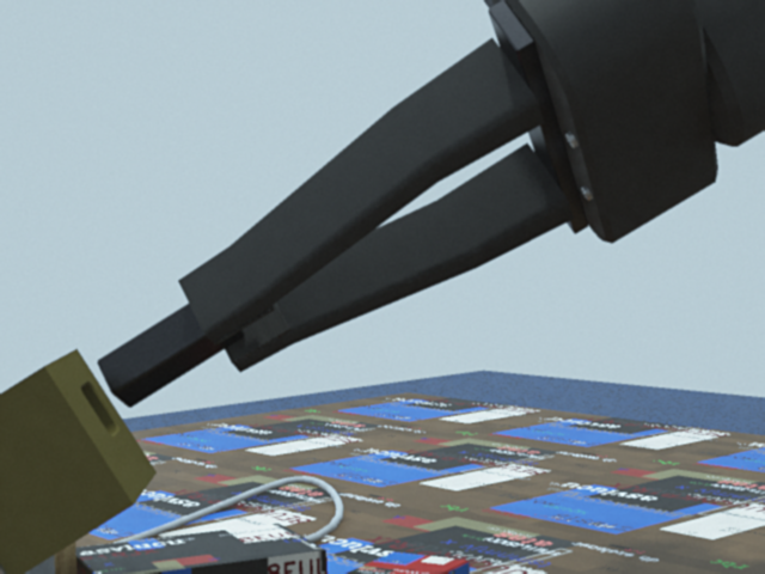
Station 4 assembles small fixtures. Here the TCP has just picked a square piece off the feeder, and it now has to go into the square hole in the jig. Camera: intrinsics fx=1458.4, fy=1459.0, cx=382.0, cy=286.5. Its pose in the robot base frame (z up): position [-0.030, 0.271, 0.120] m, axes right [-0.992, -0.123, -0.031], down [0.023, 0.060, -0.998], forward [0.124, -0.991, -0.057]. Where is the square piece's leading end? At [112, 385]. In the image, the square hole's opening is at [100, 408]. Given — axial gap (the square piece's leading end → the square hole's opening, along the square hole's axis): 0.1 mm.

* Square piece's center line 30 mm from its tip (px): [191, 335]
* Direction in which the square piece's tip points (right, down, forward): [-0.85, 0.53, 0.01]
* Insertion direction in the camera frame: [-0.85, 0.53, 0.01]
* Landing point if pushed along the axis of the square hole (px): [112, 385]
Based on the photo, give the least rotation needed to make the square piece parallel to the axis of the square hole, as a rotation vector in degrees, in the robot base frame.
[0, 0, 0]
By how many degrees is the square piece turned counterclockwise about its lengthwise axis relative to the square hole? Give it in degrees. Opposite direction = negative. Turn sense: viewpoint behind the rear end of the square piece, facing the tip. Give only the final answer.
-33
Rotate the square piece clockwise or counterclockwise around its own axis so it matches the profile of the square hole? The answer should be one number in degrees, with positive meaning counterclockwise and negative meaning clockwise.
+33
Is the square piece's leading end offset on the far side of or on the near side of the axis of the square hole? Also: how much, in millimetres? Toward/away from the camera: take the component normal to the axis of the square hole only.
Far side, 33 mm
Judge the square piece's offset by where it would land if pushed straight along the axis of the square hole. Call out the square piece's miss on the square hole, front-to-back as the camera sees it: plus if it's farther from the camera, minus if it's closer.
+33 mm
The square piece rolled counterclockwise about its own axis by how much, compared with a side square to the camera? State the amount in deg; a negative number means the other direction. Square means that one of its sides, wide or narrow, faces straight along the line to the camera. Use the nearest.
-32
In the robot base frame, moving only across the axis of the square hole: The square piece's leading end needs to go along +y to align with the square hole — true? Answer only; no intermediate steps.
Yes
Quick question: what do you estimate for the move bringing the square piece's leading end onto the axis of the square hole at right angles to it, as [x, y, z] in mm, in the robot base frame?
[-6.6, 32.8, -2.9]
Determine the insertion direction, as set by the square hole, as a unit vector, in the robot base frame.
[0.85, 0.13, -0.50]
